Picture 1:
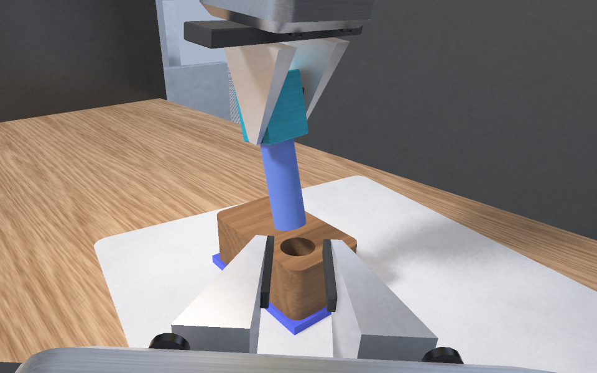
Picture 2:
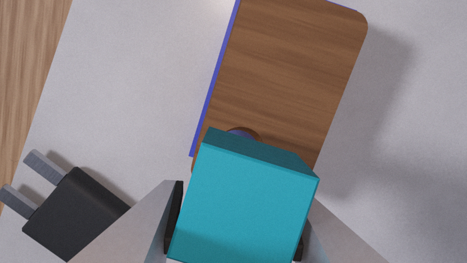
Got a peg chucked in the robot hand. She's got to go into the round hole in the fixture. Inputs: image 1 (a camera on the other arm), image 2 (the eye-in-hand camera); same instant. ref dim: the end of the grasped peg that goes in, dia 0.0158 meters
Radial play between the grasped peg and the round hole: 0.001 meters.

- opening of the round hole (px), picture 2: (240, 149)
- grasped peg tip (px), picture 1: (290, 223)
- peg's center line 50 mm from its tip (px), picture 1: (273, 123)
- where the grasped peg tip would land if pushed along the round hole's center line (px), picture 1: (290, 246)
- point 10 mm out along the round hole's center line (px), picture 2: (240, 159)
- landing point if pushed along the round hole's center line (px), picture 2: (235, 141)

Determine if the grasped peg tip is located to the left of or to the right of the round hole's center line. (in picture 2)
left

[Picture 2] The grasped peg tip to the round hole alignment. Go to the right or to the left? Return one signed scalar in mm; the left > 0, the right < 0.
-1
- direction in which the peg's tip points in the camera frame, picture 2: [-0.01, -0.11, 0.99]

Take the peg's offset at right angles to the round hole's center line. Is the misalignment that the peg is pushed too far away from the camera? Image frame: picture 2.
No

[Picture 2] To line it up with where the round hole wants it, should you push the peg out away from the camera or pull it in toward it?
Push out
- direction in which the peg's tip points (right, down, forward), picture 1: [0.15, 0.94, 0.30]
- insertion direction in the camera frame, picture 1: [-0.01, 0.92, 0.40]

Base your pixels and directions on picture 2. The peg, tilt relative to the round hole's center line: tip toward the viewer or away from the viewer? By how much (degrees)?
away, 11°

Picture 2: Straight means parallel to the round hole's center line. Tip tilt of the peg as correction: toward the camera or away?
As correction, the tip should be tilted 11° toward the camera.
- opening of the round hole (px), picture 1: (297, 246)
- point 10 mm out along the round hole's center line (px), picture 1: (297, 229)

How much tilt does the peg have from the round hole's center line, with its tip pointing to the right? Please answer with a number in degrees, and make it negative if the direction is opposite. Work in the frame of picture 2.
-1
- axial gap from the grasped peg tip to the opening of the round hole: 13 mm
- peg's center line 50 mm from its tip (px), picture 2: (239, 188)
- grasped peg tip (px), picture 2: (236, 153)

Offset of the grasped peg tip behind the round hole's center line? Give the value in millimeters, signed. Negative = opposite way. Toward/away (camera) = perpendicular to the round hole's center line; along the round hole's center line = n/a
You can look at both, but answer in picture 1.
0
